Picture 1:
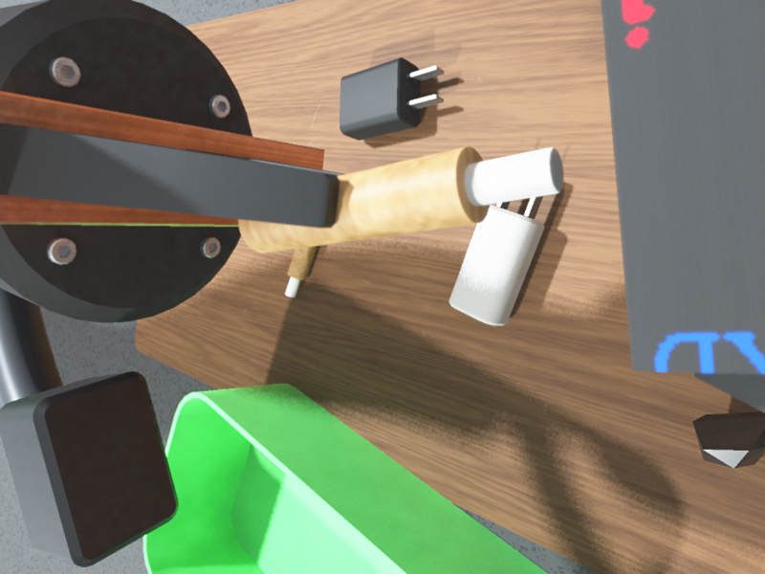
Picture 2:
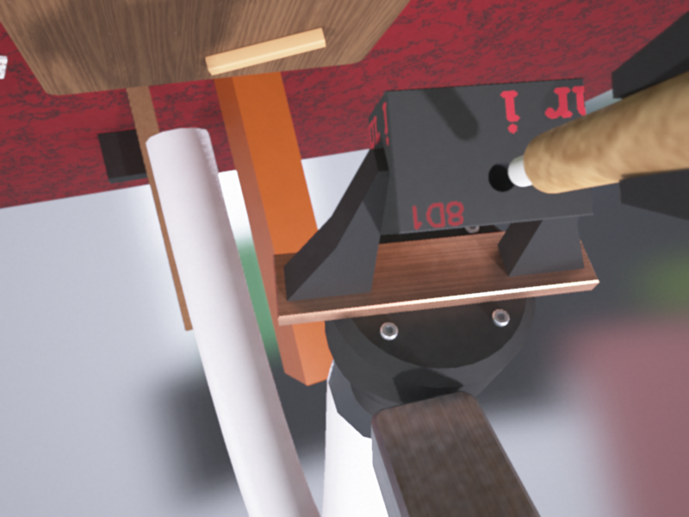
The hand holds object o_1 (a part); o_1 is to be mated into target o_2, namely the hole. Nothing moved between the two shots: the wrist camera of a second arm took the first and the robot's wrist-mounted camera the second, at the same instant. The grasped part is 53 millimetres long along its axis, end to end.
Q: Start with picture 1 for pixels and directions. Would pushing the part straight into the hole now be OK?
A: Yes. It's lined up and straight, so slide it straight in.
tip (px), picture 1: (556, 170)
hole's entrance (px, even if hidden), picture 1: (633, 156)
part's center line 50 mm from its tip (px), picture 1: (272, 222)
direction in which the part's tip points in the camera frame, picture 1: [0.81, -0.06, -0.58]
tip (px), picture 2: (521, 171)
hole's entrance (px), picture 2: (502, 177)
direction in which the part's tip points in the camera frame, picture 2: [-0.12, -0.03, 0.99]
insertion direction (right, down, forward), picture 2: [-0.12, -0.03, 0.99]
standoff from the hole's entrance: 8.8 mm
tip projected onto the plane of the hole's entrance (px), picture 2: (502, 177)
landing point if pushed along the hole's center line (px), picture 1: (633, 156)

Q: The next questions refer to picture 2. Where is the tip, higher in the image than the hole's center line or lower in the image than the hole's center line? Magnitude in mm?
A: 0.0 mm
